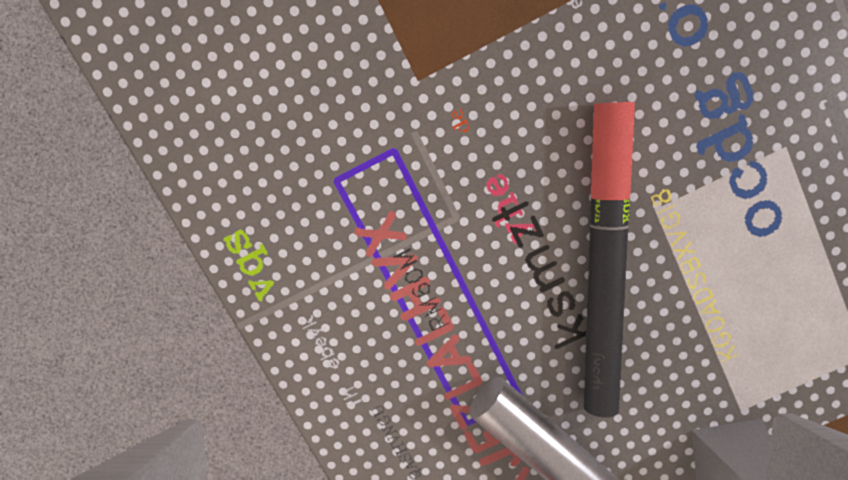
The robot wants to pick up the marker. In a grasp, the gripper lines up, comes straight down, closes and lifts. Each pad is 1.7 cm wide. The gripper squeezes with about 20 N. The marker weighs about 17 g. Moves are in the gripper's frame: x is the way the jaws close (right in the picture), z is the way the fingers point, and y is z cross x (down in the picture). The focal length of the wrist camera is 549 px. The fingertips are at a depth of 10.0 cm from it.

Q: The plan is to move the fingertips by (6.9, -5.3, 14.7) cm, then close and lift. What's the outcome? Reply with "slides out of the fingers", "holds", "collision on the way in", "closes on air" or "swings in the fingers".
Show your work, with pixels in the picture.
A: Open fingertips: (492, 142) and (735, 138)
Their height above the table: 0.9 cm
Way in: clear.
The fingers overlap it by 0.7 cm from their tips.
Width at the pads: 1.5 cm
Once gripped, the pads press on it about 5° from head-on.
Weight: about 17 g
Center of mass: (607, 263), 5.5 cm horizontally from the middle of where it's gripped
The pads can hold that.
Answer: holds

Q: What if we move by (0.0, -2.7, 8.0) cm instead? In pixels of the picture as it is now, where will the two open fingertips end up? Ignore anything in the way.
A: (297, 233) and (624, 228)

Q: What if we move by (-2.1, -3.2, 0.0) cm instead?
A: (66, 289) and (665, 282)
